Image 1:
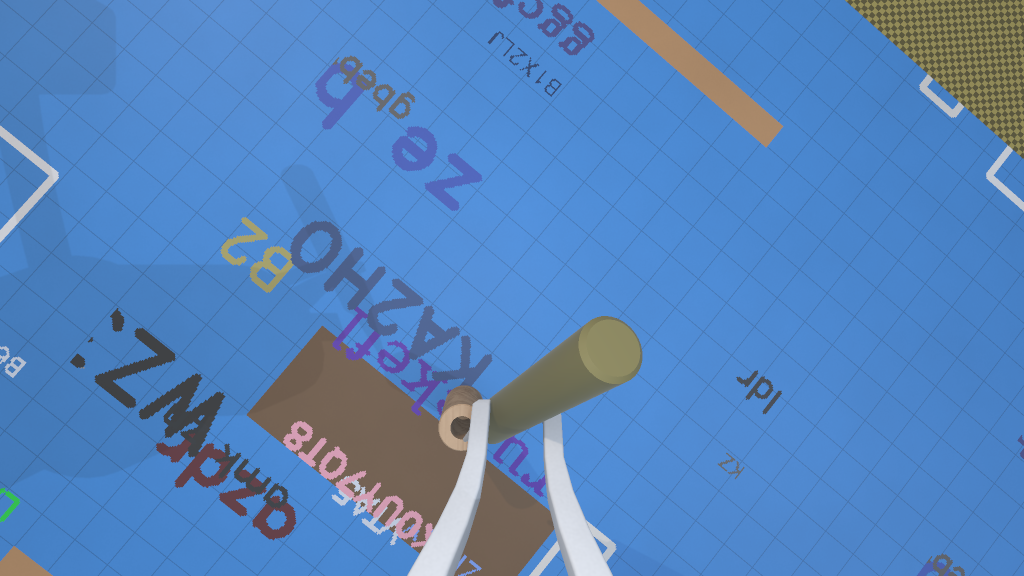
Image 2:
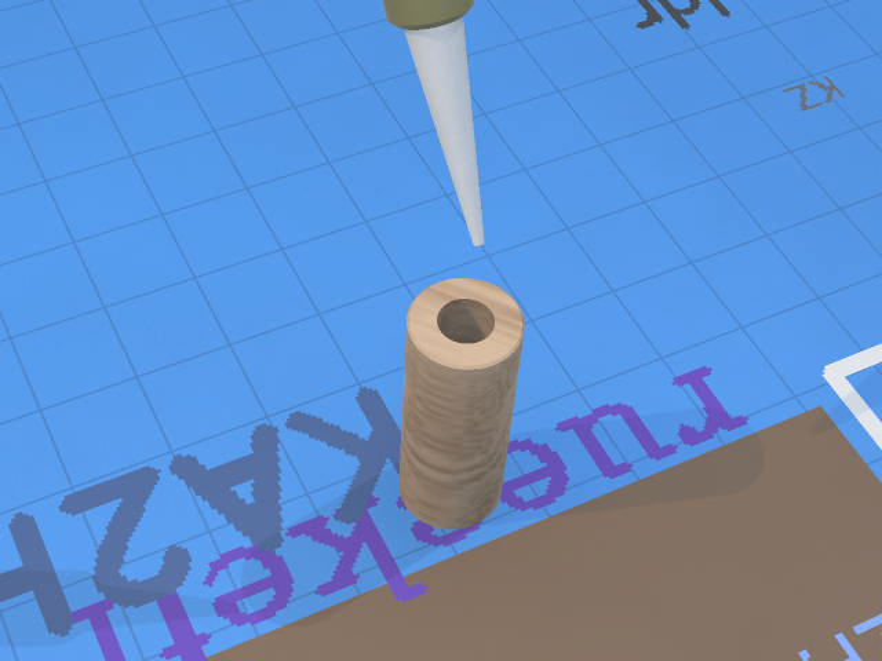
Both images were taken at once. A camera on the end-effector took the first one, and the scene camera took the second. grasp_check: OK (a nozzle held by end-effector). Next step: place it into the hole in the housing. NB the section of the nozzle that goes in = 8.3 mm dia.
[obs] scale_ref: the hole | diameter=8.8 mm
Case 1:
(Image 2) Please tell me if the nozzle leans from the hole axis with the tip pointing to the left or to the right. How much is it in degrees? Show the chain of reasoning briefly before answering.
Tip at x=478, y=243
30 mm back along its center line: x=438, y=46
If it were straight, that would be at x=494, y=87
The difference has a component of 60.9 px to the left
At about 7.6 px/mm, that's 60.9 / 7.6 = 8.0 mm
Its rear end leans asin(8.0 / 30) = 15° that way, so its tip points to the right
Answer: 15° right

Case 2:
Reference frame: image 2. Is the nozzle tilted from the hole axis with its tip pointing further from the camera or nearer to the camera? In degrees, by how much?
21° nearer

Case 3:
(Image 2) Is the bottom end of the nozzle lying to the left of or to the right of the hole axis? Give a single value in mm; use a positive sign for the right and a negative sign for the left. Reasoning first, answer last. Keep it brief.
Tip at x=478, y=243, hole at x=465, y=321
Gap along the axis ≈ 16.2 mm
Pushed straight in, it lands at x=471, y=314
Its miss has a component of 5.2 px to the right
Scale that way ≈ 6.61 px/mm
Offset = 5.2 / 6.61 = 0.8 mm
Answer: 0.8

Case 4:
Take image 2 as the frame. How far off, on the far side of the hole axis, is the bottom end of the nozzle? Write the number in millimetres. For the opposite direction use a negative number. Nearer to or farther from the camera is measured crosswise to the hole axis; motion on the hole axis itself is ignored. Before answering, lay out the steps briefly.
Image 2: tip at x=478, y=243, hole at x=465, y=321
Image 1: tip at x=465, y=439, hole at x=461, y=427
Let g be the gap along the axis, d the offset away from image 2's camera, and s the offset to the right in image 2
s ≈ 0.8 mm
In image 2 it looks 11.3 mm out along the axis: 0.63 g + 0.77 d = 11.3
In image 1 it looks 1.5 mm across the axis (right is positive): 0.91 d + 0.41 s = 1.5
Solving: g = 16.4 mm, d = 1.3 mm
Answer: 1.3
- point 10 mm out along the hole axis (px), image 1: x=461, y=434
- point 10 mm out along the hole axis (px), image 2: x=470, y=277
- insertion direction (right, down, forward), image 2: [-0.05, 0.63, 0.78]
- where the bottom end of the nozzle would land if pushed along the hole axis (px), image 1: x=465, y=428
